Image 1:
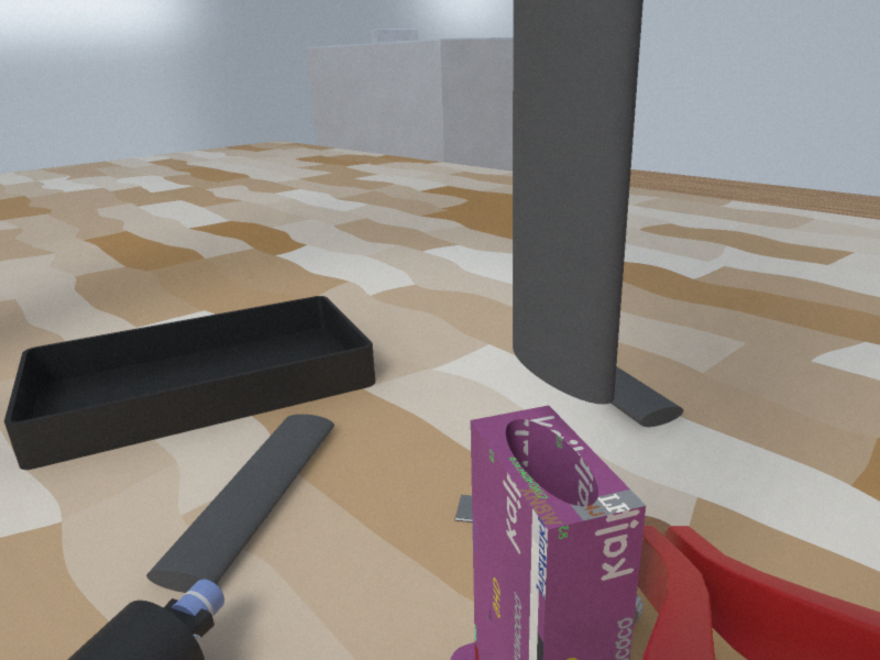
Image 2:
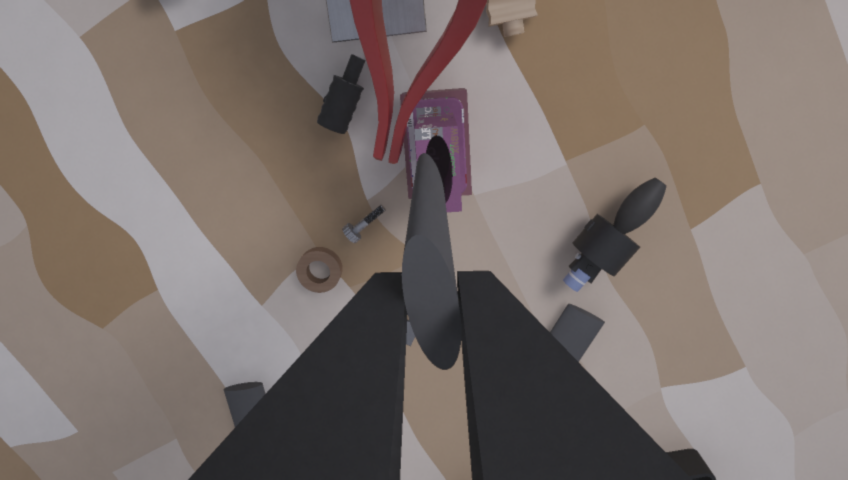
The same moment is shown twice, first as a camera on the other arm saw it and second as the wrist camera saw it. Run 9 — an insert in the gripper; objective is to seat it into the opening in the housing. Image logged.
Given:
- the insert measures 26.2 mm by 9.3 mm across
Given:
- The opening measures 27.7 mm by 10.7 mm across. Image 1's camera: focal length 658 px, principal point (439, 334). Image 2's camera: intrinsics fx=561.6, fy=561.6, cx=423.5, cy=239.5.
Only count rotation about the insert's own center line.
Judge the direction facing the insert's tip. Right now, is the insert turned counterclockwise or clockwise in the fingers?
clockwise

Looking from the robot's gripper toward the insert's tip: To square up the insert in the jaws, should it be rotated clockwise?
yes

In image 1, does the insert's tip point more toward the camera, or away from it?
away
